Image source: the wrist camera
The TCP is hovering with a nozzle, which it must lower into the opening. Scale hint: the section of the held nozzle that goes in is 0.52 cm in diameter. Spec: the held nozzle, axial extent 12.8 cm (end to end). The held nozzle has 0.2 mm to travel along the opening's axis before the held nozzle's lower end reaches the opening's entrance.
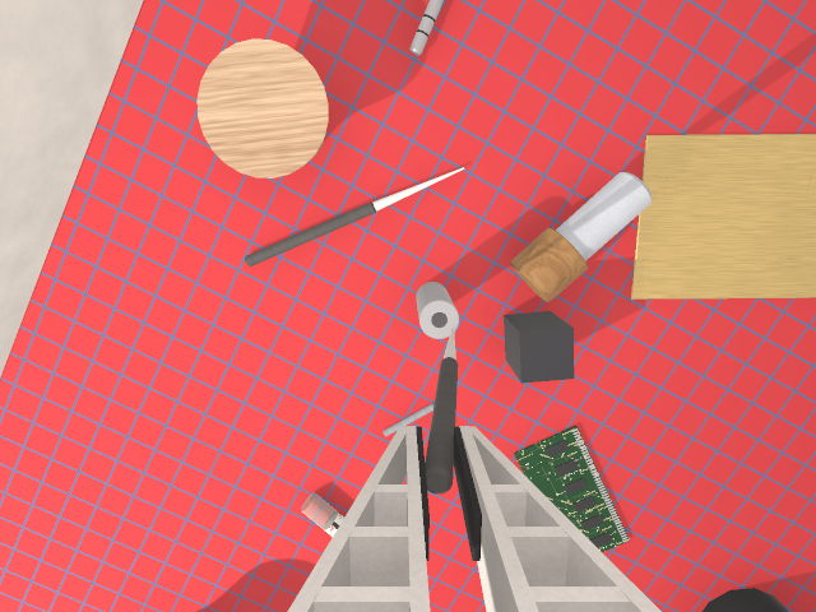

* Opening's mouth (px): [439, 320]
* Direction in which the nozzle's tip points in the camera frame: [0.13, -0.21, 0.97]
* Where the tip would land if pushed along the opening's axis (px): [452, 328]
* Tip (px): [452, 329]
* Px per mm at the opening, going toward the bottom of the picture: 2.1
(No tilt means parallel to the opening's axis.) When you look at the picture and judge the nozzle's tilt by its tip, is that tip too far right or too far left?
The tip is too far right.
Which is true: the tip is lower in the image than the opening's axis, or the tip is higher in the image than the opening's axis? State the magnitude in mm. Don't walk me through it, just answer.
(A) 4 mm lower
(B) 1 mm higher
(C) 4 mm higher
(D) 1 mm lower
A
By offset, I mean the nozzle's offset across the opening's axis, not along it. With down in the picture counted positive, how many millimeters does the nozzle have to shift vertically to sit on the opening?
-4 mm
